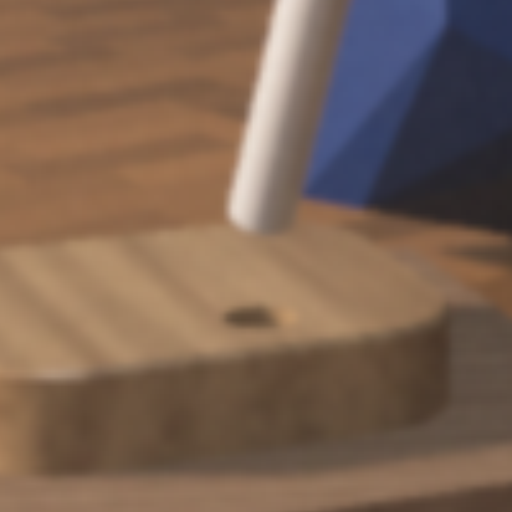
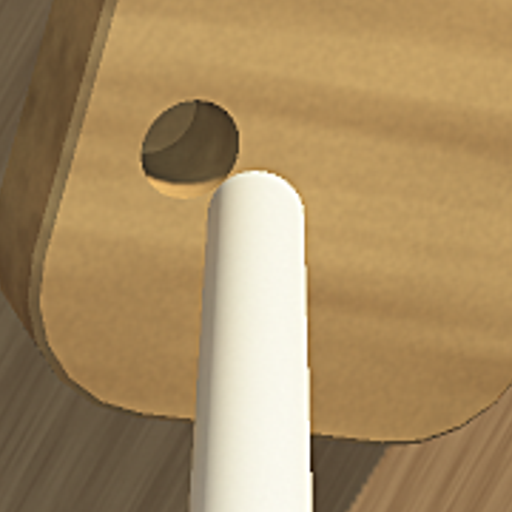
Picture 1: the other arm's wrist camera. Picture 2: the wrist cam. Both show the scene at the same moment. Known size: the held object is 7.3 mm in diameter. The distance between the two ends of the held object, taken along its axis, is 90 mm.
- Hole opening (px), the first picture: [260, 317]
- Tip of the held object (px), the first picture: [262, 215]
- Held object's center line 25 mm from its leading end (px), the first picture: [309, 20]
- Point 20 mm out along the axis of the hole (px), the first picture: [258, 142]
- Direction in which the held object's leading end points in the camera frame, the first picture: [-0.22, 0.78, 0.58]
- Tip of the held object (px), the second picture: [255, 216]
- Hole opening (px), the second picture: [190, 149]
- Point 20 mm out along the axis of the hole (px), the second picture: [281, 245]
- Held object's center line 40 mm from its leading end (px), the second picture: [251, 469]
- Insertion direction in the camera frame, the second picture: [-0.35, -0.23, 0.91]
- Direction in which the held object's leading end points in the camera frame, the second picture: [0.01, -0.24, 0.97]
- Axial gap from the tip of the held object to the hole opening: 11.1 mm
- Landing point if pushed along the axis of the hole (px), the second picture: [206, 164]
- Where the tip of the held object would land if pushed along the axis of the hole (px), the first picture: [263, 311]
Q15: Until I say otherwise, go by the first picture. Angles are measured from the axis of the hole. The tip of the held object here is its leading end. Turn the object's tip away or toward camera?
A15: toward
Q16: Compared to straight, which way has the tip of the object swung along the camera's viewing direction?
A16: Away from the camera
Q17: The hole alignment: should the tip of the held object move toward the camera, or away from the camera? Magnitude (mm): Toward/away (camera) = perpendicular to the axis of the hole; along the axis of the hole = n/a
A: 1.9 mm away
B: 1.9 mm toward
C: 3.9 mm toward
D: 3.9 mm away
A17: B
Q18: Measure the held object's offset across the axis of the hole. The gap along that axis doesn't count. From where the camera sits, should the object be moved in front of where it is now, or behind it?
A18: in front
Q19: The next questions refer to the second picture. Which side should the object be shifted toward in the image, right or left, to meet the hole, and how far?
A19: Left, 1.3 mm
